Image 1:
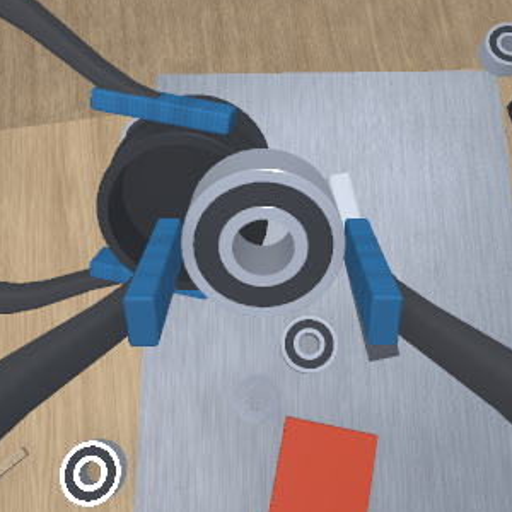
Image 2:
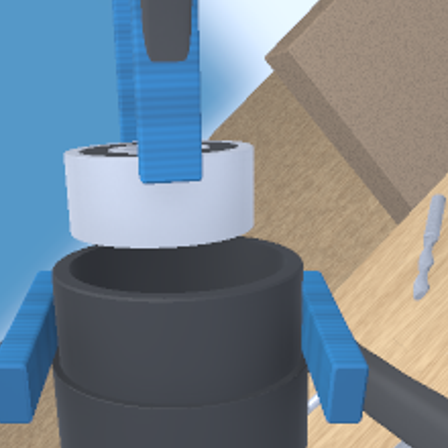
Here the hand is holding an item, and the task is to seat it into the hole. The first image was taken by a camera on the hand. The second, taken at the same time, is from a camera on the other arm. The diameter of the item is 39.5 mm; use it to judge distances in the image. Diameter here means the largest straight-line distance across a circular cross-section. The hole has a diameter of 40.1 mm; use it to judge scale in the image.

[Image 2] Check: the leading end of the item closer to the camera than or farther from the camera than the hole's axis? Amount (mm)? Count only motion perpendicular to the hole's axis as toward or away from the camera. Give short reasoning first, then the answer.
Image 2: leading end at [162, 226], hole at [177, 260]
Image 1: leading end at [263, 220], hole at [182, 217]
Let g be the gap along the axis, d the offset away from image 2's camera, and s the offset to the right in image 2
s ≈ -2.7 mm
In image 2 it looks 7.5 mm out along the axis: 0.97 g + 0.26 d = 7.5
In image 1 it looks 20.4 mm across the axis (right is positive): 0.97 d + 0.23 s = 20.4
Solving: g = 1.9 mm, d = 21.7 mm
So: farther, 21.7 mm
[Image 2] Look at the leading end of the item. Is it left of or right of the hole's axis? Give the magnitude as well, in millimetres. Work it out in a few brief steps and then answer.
Leading end at [162, 226], hole at [177, 260]
Gap along the axis ≈ 2.0 mm
Pushed straight in, it lands at [162, 235]
Its miss has a component of 13.3 px left
Scale that way ≈ 4.94 px/mm
Offset = 13.3 / 4.94 = 2.7 mm
So: left, 2.7 mm
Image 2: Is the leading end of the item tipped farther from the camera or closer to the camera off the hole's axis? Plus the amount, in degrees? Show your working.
If it were straight, the item would be seen about 78° from end-on
It's seen about 78° from end-on
Its tail end leans 78 - 78 = 0°
So: 0°
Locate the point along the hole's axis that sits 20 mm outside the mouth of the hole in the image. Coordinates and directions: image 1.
[171, 250]
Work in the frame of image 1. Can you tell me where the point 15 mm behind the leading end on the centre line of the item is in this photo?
[263, 245]
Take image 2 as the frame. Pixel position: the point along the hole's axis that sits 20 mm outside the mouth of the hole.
[172, 151]
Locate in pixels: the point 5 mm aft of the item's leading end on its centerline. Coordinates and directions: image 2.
[161, 203]
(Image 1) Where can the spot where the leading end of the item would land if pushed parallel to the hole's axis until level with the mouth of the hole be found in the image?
[263, 217]
